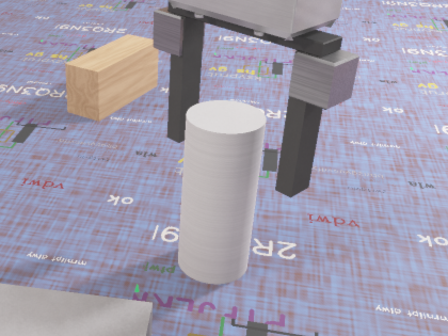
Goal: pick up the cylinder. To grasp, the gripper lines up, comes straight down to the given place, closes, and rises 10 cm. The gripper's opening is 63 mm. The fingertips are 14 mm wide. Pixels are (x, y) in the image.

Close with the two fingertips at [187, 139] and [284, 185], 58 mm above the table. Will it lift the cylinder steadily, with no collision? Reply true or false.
true
